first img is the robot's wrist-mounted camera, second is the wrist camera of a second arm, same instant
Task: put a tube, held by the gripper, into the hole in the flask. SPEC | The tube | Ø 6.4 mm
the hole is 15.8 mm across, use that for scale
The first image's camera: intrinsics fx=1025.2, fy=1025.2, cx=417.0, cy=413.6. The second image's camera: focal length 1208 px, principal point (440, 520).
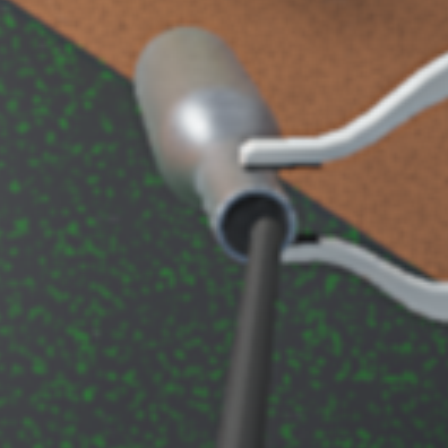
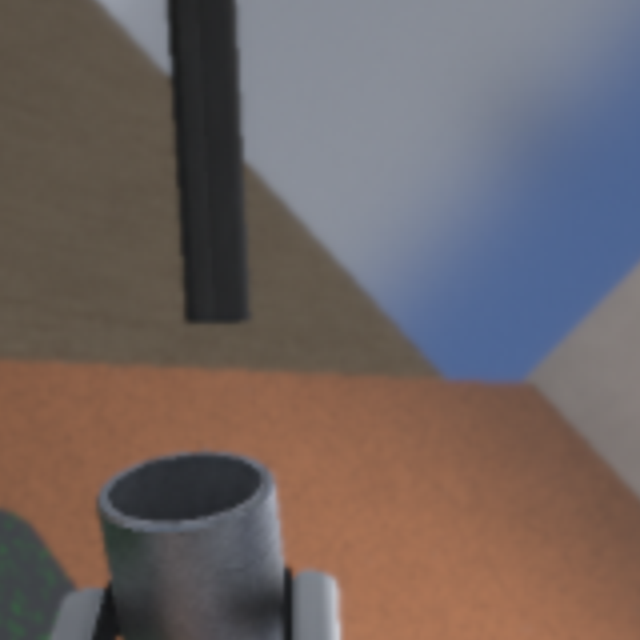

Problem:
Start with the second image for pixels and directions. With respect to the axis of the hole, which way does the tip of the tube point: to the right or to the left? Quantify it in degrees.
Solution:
4.5° left
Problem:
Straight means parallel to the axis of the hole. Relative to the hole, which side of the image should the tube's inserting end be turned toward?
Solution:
Right
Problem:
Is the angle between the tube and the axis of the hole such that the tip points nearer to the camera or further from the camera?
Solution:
Nearer
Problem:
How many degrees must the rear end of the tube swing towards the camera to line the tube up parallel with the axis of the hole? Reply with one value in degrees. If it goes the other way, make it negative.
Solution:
12.3
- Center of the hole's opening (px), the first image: (256, 226)
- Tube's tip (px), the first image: (267, 233)
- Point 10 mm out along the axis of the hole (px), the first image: (264, 243)
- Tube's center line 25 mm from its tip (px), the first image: (262, 278)
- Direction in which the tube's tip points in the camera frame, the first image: [-0.09, -0.49, 0.87]
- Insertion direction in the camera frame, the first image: [-0.30, -0.52, 0.80]
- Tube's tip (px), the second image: (218, 321)
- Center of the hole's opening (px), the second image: (185, 486)
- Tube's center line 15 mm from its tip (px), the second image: (209, 161)
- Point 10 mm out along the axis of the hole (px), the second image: (172, 396)
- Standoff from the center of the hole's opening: 17 mm
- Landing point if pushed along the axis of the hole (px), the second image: (238, 479)
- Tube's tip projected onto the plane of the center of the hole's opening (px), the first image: (253, 203)
